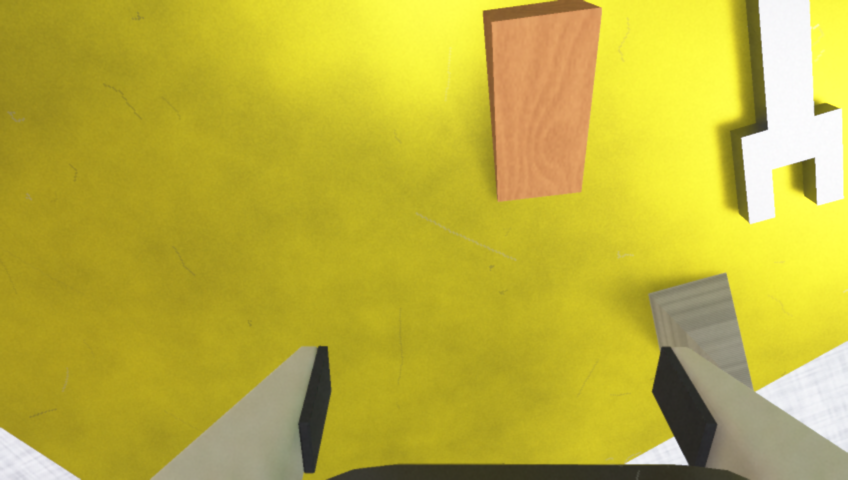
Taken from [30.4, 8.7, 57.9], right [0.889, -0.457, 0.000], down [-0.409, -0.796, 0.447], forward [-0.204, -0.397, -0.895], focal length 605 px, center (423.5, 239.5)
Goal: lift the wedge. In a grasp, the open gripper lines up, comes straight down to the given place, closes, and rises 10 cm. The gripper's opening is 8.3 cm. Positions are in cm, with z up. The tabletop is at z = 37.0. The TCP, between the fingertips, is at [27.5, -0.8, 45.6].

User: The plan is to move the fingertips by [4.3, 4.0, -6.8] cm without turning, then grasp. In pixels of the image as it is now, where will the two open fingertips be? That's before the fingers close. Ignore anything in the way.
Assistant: [409, 89] and [673, 90]

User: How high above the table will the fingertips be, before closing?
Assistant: 1.8 cm

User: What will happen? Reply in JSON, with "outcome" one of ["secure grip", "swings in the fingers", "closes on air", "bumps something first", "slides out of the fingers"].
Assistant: {"outcome": "secure grip"}
